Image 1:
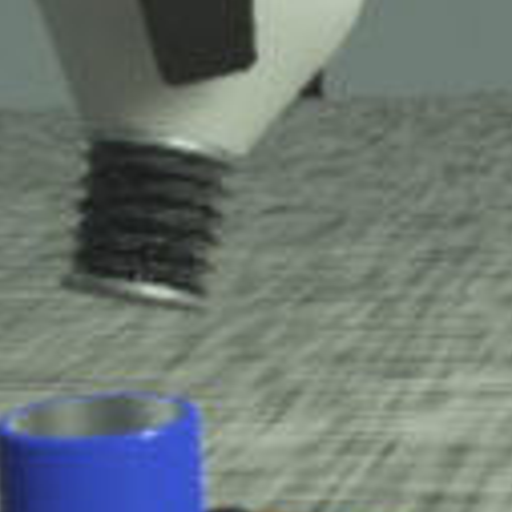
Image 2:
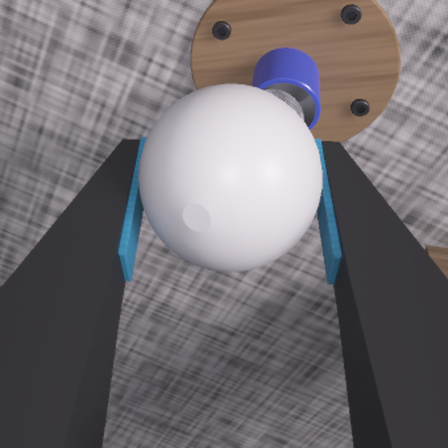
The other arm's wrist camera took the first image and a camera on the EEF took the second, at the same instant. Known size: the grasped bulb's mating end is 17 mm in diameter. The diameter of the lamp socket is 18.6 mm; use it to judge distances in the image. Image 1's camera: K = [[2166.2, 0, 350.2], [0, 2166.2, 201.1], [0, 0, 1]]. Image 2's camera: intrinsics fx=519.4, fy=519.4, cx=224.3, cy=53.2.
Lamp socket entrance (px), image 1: (95, 415)
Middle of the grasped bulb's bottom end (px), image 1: (133, 300)
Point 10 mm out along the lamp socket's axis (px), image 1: (88, 322)
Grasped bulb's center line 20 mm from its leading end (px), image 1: (167, 116)
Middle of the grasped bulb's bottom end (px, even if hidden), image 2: (274, 117)
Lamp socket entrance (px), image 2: (283, 109)
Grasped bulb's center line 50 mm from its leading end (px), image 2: (211, 199)
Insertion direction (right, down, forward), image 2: [0.14, -0.46, 0.88]
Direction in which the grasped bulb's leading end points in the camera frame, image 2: [0.32, -0.19, 0.93]
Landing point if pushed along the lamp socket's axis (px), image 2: (276, 94)
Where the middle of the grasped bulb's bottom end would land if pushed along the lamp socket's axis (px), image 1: (140, 406)
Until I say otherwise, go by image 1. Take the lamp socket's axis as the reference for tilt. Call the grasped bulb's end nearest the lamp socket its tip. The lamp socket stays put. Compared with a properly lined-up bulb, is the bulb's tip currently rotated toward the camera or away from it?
The tip is rotated 13.1° toward the camera.
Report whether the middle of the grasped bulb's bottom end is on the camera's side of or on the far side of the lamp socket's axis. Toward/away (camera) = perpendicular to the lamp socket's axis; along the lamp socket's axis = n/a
Far side
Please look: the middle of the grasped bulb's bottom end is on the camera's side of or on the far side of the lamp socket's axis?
Far side
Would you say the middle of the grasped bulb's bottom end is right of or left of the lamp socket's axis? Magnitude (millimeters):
Right, 5 mm
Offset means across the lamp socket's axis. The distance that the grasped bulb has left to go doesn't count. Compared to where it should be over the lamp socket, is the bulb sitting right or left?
right
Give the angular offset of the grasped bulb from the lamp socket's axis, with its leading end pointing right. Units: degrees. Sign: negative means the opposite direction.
-14.2
